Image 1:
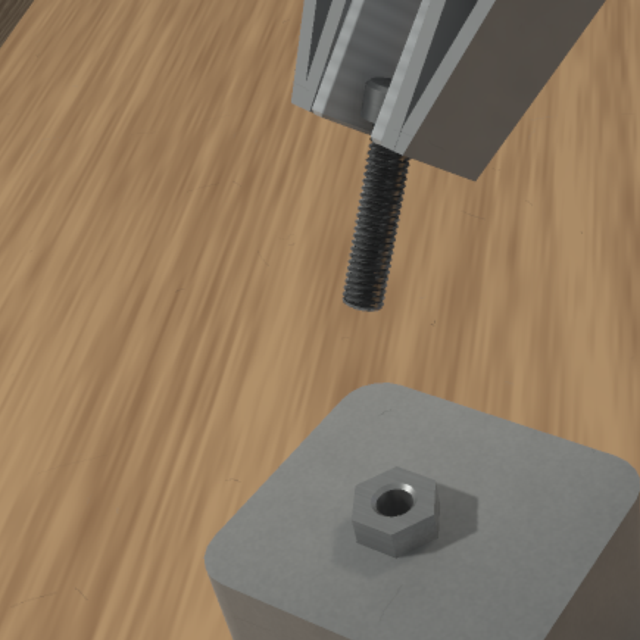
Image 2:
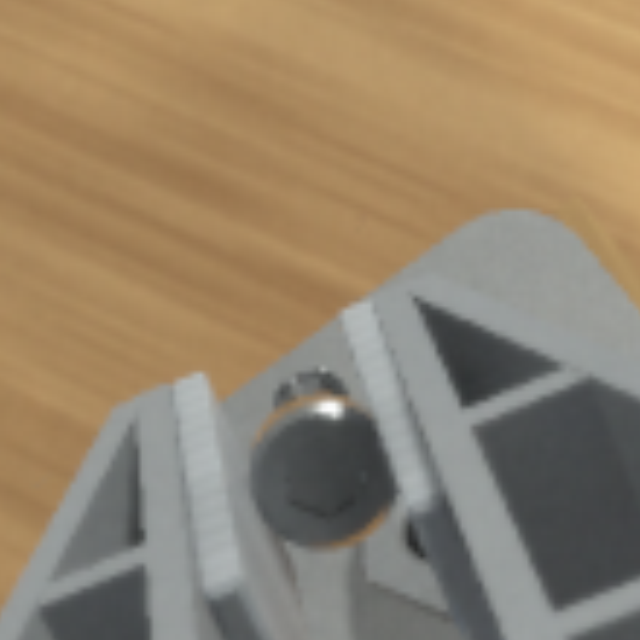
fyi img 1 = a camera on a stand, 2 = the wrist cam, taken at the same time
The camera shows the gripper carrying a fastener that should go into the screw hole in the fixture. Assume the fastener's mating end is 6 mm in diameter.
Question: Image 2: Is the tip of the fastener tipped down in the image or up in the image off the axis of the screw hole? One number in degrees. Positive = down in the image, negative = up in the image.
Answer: -24
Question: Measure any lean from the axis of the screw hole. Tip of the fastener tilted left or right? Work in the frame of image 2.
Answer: Left
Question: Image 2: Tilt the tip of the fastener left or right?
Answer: Right
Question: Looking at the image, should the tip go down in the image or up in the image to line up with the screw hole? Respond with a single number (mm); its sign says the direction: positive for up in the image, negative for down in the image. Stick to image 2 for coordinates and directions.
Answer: +0.5
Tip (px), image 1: (362, 304)
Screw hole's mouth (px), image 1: (394, 499)
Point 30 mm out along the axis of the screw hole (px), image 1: (364, 362)
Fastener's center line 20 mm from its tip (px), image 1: (387, 165)
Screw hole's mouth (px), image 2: (436, 527)
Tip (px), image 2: (313, 408)
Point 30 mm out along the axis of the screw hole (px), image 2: (392, 443)
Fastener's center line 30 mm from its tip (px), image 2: (324, 476)
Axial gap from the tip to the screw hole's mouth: 43.5 mm
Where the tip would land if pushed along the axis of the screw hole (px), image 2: (392, 534)
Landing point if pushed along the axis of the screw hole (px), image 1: (406, 514)
